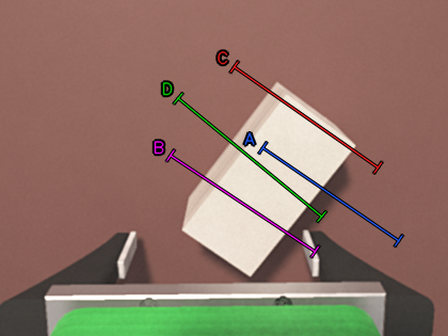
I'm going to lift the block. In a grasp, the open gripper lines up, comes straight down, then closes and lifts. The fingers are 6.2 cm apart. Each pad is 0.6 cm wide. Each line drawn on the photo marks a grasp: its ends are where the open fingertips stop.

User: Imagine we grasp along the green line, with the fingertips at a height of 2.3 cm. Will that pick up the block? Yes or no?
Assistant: Yes
